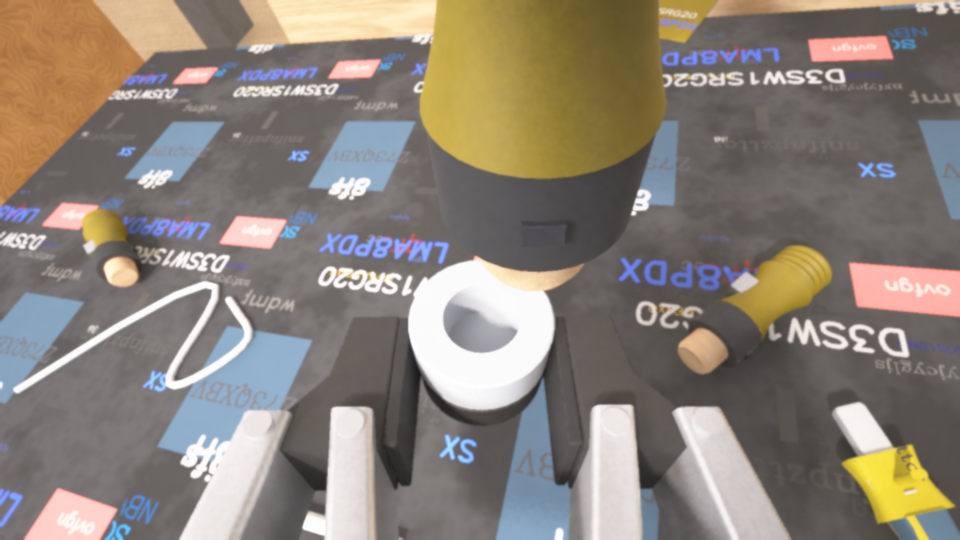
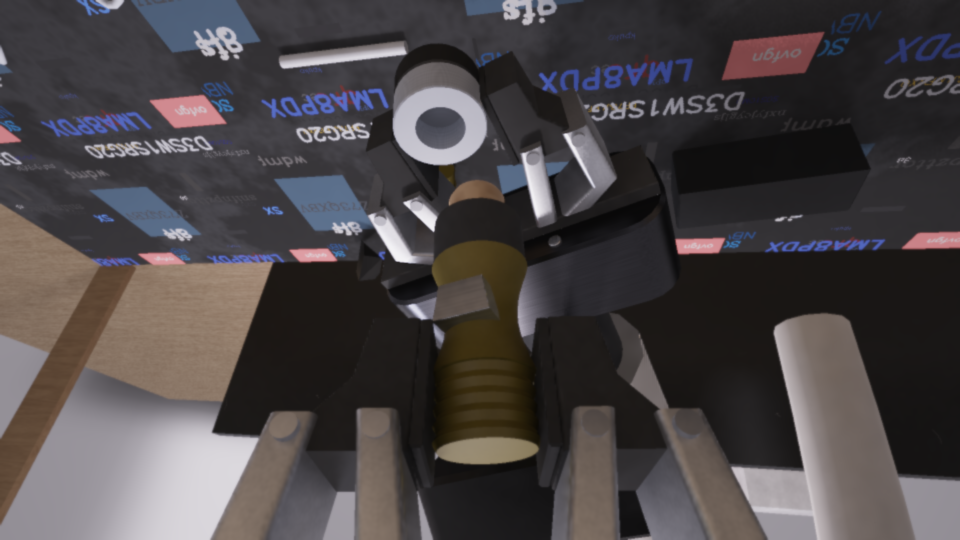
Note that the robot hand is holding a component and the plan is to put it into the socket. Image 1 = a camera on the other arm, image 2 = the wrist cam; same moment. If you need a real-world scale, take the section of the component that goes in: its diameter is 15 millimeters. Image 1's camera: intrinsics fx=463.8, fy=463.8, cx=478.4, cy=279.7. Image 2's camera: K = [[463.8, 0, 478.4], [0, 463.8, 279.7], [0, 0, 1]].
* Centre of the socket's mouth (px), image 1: [481, 317]
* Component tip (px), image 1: [531, 252]
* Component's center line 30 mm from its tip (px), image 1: [543, 34]
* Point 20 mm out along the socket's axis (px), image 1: [481, 254]
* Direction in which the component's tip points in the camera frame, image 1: [0.06, 0.57, 0.82]
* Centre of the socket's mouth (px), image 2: [440, 129]
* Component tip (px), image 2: [476, 197]
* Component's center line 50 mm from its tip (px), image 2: [483, 369]
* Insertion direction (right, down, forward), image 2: [-0.08, -0.82, 0.57]
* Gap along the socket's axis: 27.6 mm
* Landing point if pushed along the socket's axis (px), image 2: [469, 133]
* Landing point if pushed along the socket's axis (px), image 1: [519, 342]
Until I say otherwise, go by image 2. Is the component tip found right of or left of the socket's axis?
Right
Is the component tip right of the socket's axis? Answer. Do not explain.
Yes
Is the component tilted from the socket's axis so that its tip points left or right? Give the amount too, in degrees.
Right, 3°
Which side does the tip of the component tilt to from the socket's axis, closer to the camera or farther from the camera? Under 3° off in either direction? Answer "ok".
ok
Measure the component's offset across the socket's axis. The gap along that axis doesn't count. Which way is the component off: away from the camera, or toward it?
away
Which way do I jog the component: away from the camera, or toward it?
toward
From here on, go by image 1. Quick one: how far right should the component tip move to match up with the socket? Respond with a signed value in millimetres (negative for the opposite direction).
-7.4
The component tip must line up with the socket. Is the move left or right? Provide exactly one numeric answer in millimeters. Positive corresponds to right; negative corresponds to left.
-7.4
